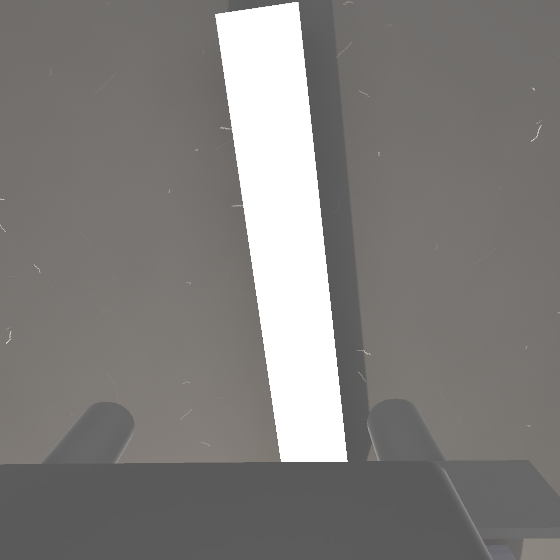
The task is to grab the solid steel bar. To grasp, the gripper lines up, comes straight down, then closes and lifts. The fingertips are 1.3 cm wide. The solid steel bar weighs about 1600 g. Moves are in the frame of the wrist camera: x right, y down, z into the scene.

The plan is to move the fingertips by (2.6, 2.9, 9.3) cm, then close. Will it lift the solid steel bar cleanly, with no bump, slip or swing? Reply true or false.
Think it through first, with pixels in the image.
Open fingertips: (254, 419) and (382, 418)
Their height above the table: 1.5 cm
Way in: clear.
The fingers overlap it by 1.3 cm from their tips.
Width at the pads: 2.9 cm
Once gripped, the pads press on it about 10° from head-on.
Weight: about 1600 g
Center of mass: (296, 318), 5.0 cm horizontally from the middle of where it's gripped
That's more twist than the pads can resist.
Answer: false

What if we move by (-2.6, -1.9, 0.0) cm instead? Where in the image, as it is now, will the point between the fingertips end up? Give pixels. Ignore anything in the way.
(151, 345)

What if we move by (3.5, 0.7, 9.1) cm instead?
(338, 372)
